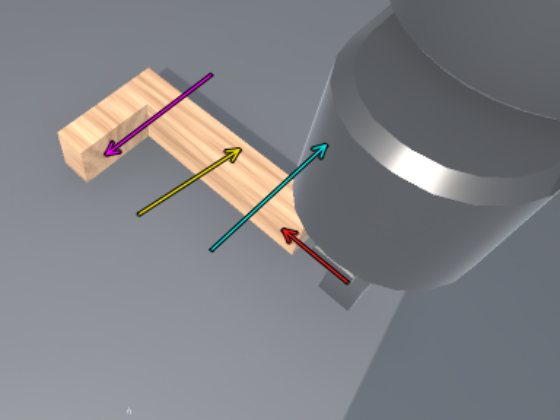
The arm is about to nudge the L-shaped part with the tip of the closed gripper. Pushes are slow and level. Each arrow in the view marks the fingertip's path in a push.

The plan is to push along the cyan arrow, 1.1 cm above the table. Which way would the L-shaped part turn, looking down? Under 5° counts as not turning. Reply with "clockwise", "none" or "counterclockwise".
counterclockwise
